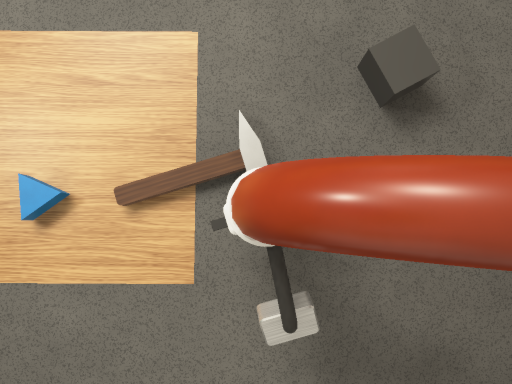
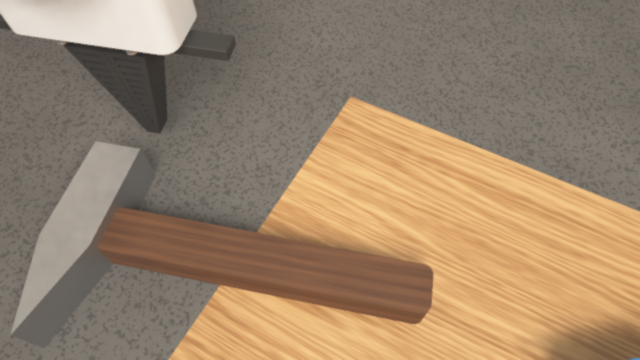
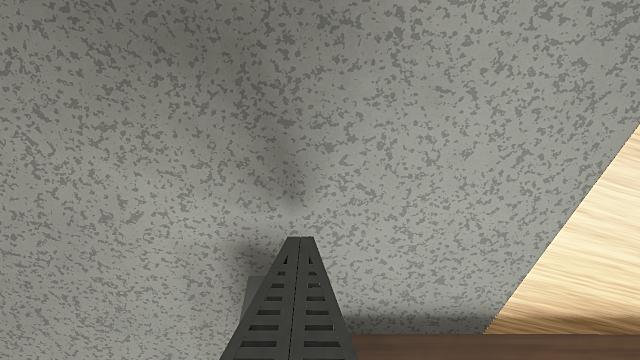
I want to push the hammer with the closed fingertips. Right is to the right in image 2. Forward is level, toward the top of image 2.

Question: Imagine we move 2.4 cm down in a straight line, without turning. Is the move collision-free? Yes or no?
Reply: No
